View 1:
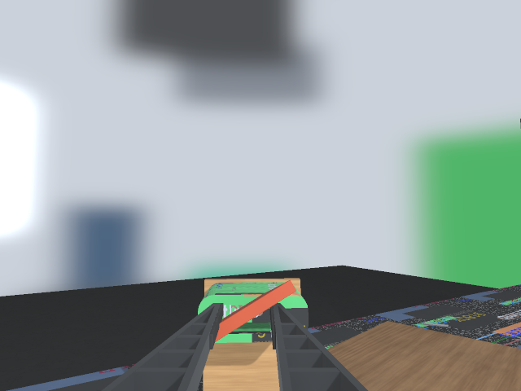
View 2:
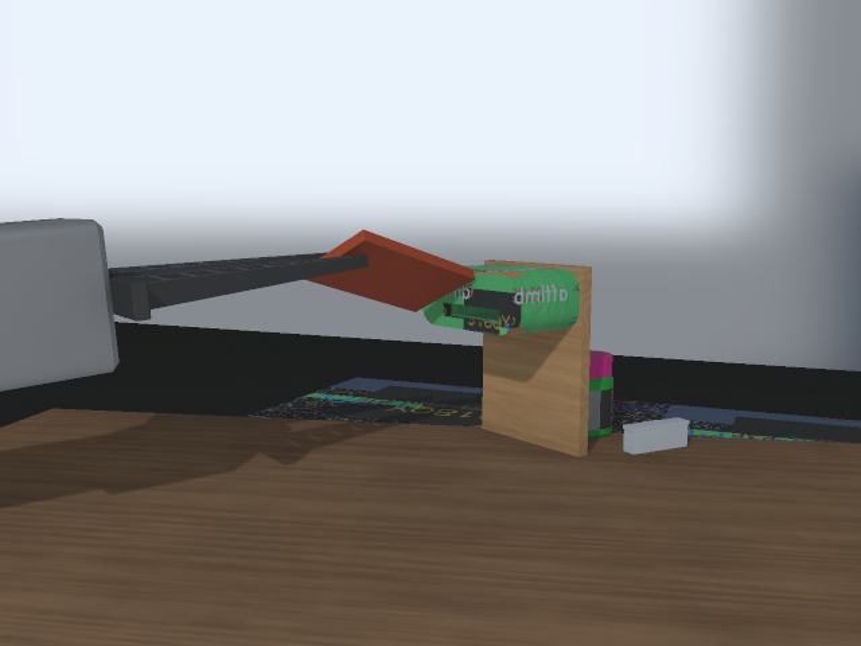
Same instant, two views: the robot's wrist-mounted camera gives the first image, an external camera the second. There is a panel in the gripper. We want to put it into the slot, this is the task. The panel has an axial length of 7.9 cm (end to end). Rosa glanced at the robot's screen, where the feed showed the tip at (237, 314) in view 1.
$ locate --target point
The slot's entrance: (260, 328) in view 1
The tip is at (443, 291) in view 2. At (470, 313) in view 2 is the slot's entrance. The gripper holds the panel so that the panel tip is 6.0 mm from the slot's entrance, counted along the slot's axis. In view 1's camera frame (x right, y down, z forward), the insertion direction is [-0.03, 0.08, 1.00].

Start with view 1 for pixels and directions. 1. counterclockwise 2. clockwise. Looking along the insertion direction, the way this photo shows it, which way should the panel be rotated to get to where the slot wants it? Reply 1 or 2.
2

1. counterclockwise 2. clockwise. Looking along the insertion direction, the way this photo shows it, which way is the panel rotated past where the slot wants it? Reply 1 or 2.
1

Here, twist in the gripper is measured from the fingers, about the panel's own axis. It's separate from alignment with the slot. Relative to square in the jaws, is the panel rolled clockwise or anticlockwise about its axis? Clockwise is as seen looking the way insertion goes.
anticlockwise

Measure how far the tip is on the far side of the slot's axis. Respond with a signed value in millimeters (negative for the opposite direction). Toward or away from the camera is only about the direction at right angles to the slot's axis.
-10.9

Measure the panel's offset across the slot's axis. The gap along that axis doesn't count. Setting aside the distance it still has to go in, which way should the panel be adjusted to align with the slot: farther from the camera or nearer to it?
Farther

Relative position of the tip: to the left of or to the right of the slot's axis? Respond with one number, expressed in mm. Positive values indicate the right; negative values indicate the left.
-15.3

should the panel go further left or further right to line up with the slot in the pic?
further right

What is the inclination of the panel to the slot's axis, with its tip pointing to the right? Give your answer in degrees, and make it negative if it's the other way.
-7

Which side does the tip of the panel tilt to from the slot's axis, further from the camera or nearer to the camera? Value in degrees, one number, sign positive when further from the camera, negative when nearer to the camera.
+16

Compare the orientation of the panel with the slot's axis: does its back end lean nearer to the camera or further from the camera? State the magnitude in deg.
16° nearer
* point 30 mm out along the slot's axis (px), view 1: (261, 343)
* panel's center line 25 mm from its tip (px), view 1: (241, 313)
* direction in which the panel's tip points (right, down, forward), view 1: [-0.15, 0.35, 0.92]
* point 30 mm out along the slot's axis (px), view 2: (425, 317)
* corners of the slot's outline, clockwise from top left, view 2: (443, 302), (499, 310), (499, 324), (443, 316)
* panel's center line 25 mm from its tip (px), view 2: (411, 280)
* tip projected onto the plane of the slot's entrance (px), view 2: (452, 290)
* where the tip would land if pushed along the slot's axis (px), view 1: (238, 312)

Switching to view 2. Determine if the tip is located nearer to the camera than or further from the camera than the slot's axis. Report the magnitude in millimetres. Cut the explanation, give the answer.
13.9 mm further

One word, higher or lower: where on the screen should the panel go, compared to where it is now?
lower

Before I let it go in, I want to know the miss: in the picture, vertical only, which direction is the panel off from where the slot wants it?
Up
